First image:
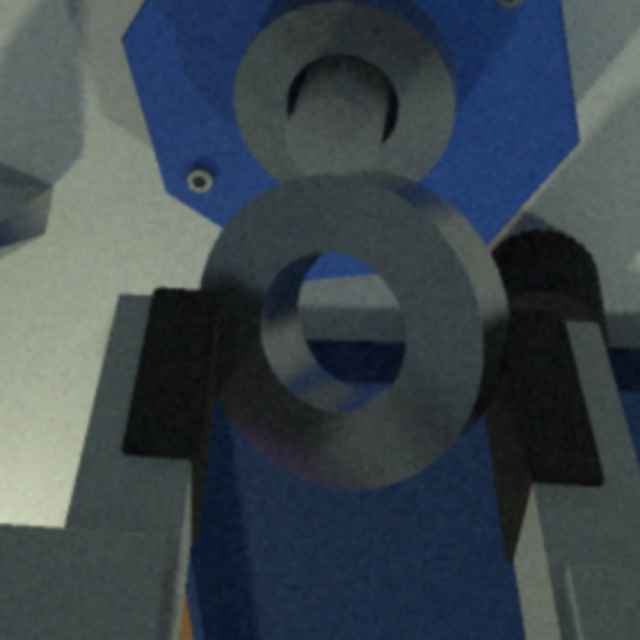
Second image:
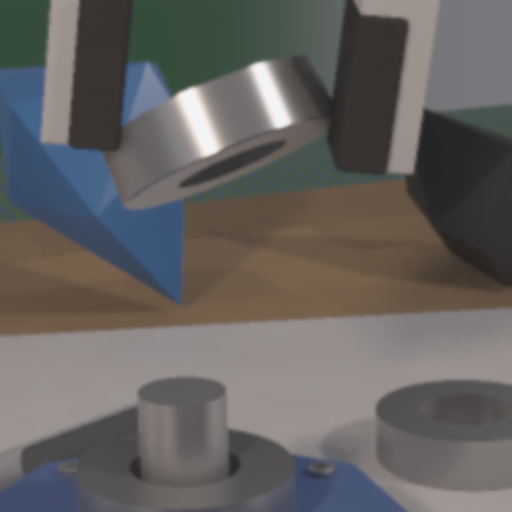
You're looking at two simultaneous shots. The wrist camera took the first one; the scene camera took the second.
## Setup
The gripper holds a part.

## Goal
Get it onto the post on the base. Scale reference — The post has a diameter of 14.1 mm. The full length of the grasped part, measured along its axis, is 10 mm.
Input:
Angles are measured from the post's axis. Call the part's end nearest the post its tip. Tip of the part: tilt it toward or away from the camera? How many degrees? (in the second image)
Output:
Away, 20°
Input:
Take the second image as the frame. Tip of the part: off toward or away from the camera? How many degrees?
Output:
Toward, 20°
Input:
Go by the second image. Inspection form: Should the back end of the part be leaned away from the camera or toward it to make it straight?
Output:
The back end should be leaned 20° toward the camera.
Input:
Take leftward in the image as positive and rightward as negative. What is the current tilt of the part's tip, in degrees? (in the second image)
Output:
-20°
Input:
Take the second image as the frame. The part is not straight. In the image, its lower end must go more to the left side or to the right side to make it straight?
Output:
left
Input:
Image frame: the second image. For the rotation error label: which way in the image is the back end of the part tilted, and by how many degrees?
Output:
Left, 20°
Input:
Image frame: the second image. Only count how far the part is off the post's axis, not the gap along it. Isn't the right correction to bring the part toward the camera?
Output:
No
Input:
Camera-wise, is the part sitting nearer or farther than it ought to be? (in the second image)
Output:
nearer
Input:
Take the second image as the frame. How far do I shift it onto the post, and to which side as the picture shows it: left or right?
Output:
9.0 mm to the left
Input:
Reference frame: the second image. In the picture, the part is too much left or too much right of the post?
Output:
Too much right
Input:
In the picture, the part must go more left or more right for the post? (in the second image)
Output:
More left
